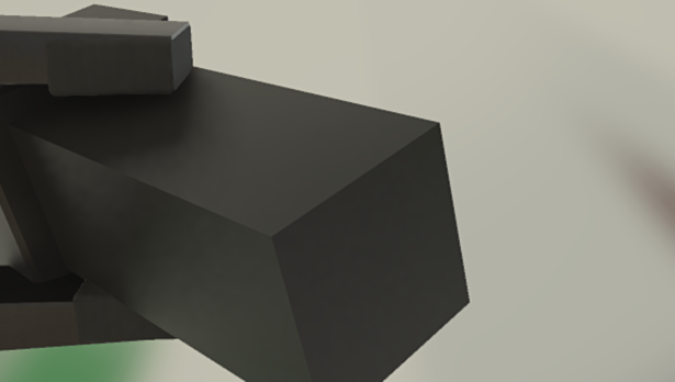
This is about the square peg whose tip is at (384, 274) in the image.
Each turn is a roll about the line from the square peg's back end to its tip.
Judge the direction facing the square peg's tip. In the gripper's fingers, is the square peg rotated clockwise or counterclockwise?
Counterclockwise

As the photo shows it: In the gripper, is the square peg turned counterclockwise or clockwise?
Counterclockwise

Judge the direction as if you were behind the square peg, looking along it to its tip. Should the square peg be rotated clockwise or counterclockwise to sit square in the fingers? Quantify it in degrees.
Counterclockwise, 14°

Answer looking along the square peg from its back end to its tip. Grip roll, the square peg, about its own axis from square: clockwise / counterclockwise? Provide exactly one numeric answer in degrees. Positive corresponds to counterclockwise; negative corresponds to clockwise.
-14
